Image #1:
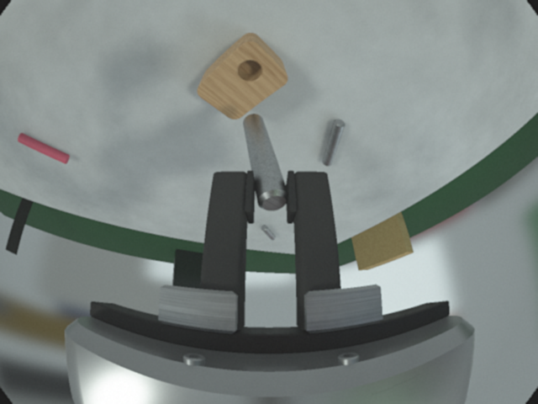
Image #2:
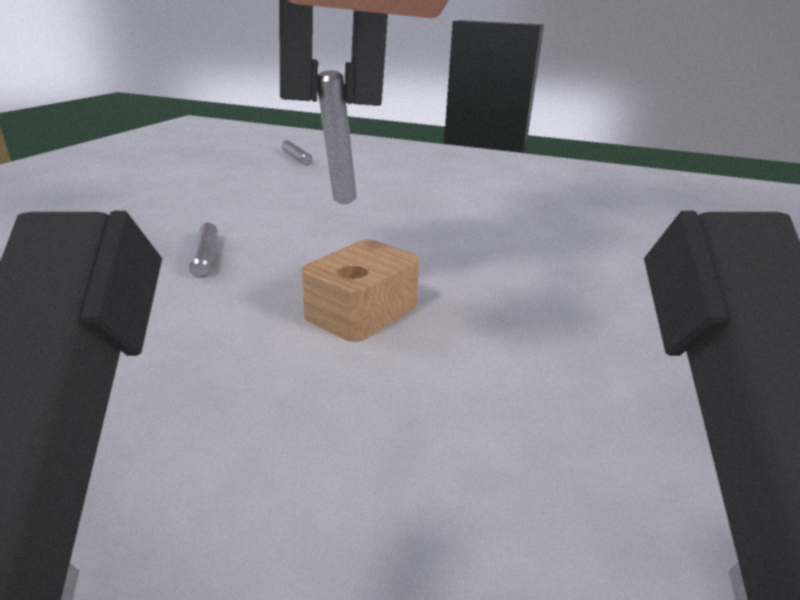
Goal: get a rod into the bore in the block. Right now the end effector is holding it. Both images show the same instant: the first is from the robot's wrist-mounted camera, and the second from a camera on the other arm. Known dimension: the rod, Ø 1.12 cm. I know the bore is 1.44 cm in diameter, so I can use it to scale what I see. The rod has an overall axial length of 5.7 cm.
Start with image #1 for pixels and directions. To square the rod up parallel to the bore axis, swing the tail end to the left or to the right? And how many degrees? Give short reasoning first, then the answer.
Tip at (253, 121)
50 mm back along its center line: (270, 188)
If it were straight, that would be at (254, 201)
The difference has a component of 15.2 px to the right
At about 2.67 px/mm, that's 15.2 / 2.67 = 5.7 mm
Its tail end leans asin(5.7 / 50) = 7° that way, so its tip points to the left
Final answer: left, 7°
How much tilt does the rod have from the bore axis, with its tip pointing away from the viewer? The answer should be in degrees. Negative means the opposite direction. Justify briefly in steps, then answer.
If it were straight, the rod would be seen about 37° from end-on
It's seen about 29° from end-on
Its tail end leans 37 - 29 = 8° toward the viewer, so its tip points away from the viewer
Final answer: 8
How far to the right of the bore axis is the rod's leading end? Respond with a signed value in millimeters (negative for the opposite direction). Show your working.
Tip at (253, 121), bore at (249, 71)
Gap along the axis ≈ 27.9 mm
Pushed straight in, it lands at (252, 96)
Its miss has a component of 3.1 px to the right
Scale that way ≈ 1.63 px/mm
Offset = 3.1 / 1.63 = 1.9 mm
Final answer: 1.9
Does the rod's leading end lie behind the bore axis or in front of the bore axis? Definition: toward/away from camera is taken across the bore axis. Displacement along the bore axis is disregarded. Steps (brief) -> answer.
Image #1: tip at (253, 121), bore at (249, 71)
Image #2: tip at (345, 200), bore at (352, 271)
Let g be the gap along the axis, d the offset away from image #1's camera, and s the offset to the right in image #1
s ≈ 1.9 mm
In image #1 it looks 27.5 mm out along the axis: 0.39 g + 0.92 d - 0.02 s = 27.5
In image #2 it looks 33.0 mm out along the axis: 0.9 g + 0.44 d - 0.03 s = 33.0
Solving: g = 27.9 mm, d = 18.1 mm
Final answer: behind
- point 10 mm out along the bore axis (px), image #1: (249, 78)
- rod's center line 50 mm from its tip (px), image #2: (331, 90)
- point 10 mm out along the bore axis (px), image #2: (352, 251)
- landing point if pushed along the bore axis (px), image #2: (345, 254)
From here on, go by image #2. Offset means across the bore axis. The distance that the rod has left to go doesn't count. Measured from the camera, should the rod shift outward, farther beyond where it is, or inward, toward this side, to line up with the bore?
Inward
